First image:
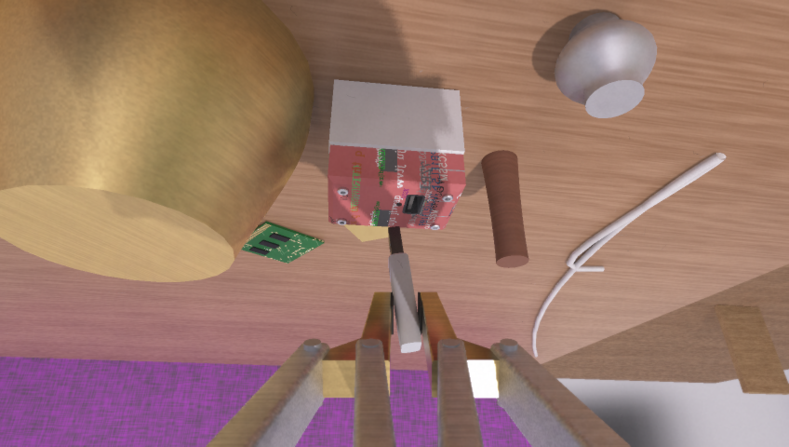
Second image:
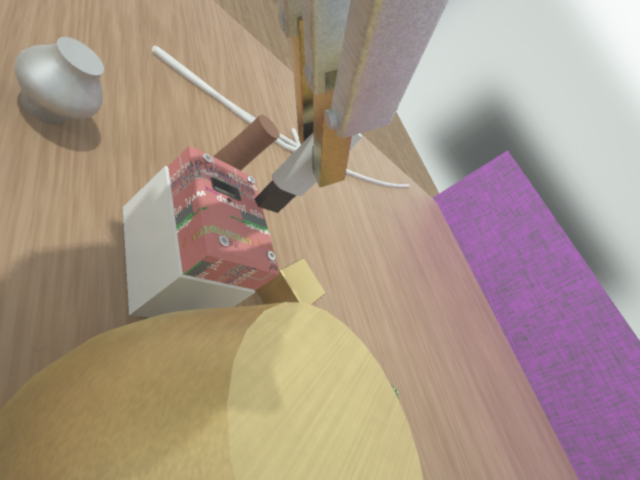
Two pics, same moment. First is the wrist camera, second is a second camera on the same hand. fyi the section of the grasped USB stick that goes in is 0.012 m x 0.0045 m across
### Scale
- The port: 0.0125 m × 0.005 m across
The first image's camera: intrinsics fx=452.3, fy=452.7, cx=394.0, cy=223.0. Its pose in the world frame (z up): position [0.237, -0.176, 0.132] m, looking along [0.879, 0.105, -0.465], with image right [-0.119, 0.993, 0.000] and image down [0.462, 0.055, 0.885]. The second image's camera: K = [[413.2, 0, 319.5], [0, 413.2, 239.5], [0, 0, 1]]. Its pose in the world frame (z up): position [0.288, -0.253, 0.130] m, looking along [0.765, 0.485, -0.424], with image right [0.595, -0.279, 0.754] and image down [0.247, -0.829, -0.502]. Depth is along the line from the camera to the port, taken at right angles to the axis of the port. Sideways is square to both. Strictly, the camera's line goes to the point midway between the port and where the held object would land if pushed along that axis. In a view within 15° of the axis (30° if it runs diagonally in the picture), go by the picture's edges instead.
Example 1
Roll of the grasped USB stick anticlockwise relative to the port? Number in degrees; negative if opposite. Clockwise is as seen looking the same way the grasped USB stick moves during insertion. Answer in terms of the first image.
+7
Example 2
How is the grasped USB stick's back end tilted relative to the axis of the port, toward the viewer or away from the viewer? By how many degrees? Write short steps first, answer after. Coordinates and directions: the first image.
If it were straight, the grasped USB stick would be seen about 64° from end-on
It's seen about 64° from end-on
Its back end leans 64 - 64 = 0°
So: 0°
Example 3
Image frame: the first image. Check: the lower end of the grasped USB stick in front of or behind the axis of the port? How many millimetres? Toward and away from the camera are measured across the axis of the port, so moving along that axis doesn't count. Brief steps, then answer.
The first image: leading end at (393, 233), port at (413, 204)
The second image: leading end at (265, 206), port at (226, 189)
Let g be the gap along the axis, d the offset away from the first image's camera, and s the offset to the right in the first image
s ≈ -7.6 mm
In the first image it looks 11.1 mm out along the axis: 0.87 g + 0.5 d + 0.01 s = 11.1
In the second image it looks 14.8 mm across the axis (down is positive): 0.63 d - 0.77 s = 14.8
Solving: g = 4.7 mm, d = 14.2 mm
So: 14.2 mm behind
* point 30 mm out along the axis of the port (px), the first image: (415, 280)
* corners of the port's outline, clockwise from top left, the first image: (409, 195), (423, 196), (417, 213), (404, 212)
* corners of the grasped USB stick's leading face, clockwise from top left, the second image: (253, 198), (273, 205), (277, 213), (257, 207)
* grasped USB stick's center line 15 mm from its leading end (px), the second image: (291, 181)
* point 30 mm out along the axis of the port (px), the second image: (283, 141)
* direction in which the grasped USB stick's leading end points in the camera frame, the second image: [-0.70, 0.61, 0.36]
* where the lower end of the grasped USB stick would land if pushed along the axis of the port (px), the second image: (257, 212)
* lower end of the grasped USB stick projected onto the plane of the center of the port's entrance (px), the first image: (393, 222)
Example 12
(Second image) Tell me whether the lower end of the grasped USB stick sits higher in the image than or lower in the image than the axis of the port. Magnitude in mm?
14.5 mm lower
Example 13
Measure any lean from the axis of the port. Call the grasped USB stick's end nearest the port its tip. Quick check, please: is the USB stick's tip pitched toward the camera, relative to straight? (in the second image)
Yes
